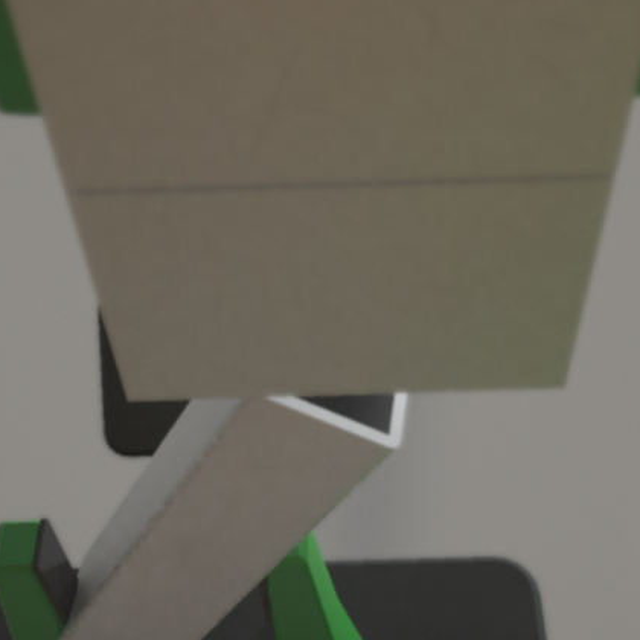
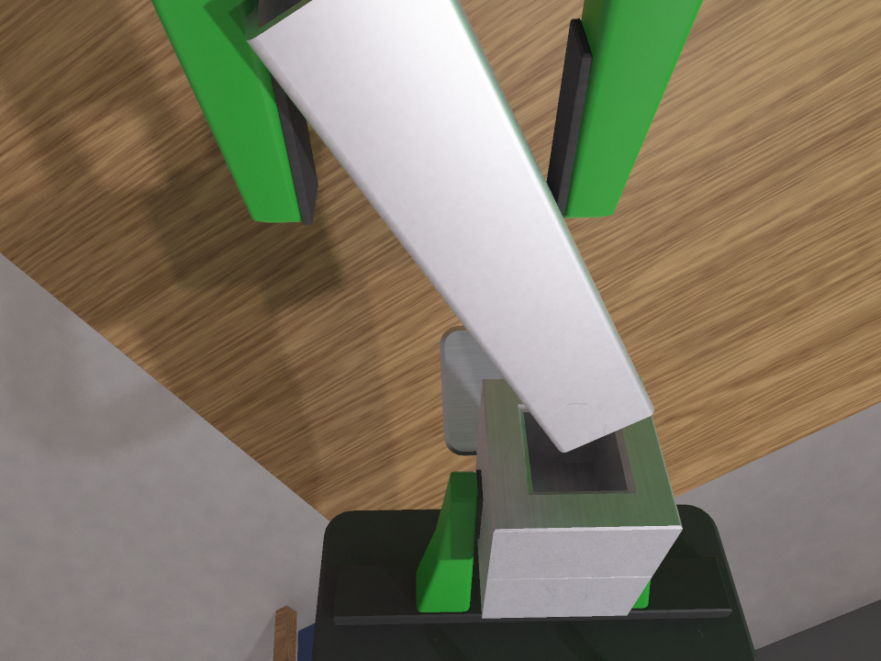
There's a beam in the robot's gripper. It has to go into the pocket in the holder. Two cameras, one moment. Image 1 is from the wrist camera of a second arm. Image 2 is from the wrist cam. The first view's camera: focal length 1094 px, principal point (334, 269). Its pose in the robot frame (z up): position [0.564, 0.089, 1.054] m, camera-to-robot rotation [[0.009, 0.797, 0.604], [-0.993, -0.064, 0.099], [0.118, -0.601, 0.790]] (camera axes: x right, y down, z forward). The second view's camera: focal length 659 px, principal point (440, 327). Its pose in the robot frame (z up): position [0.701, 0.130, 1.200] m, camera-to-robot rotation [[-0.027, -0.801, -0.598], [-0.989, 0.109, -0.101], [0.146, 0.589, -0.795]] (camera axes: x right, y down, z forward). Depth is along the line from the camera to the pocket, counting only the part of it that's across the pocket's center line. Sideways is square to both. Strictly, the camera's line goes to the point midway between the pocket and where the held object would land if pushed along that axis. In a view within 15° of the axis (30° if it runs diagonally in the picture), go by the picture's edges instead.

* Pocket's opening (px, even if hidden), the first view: (341, 236)
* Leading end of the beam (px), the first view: (337, 356)
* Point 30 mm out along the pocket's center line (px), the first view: (347, 438)
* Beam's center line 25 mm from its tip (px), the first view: (239, 474)
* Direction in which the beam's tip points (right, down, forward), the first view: [0.43, -0.57, -0.70]
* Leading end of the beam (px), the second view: (590, 394)
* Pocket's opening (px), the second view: (574, 446)
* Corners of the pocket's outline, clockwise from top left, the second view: (524, 409), (611, 407), (629, 487), (533, 489)
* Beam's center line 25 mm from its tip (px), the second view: (531, 296)
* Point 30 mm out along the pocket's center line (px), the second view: (606, 335)
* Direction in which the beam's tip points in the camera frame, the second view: [0.45, 0.56, 0.70]
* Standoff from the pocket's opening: 19 mm
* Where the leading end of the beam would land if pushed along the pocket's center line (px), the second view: (572, 456)
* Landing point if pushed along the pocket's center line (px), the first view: (332, 219)
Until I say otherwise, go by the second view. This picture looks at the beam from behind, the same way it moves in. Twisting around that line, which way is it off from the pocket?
Counterclockwise.
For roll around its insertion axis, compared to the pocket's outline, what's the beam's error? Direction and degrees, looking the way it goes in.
Counterclockwise 10°
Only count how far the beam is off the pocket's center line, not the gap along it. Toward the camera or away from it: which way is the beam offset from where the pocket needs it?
Toward
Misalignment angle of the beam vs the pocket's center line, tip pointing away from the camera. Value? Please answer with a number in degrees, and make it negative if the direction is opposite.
12
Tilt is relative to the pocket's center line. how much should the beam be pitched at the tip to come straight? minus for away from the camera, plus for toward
+12°
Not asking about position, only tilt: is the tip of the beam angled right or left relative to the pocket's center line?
Right
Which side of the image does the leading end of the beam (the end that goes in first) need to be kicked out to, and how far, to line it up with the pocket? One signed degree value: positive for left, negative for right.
24°
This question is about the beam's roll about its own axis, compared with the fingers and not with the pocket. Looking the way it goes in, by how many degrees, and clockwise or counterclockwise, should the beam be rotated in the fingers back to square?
It should be rotated 11° clockwise back to square.
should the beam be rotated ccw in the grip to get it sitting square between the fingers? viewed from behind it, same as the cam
no
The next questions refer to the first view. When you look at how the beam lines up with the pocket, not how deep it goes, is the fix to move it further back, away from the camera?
No
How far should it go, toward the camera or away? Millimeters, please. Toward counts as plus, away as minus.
+2 mm
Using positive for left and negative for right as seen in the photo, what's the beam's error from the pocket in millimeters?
+1 mm
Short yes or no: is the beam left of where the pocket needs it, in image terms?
Yes
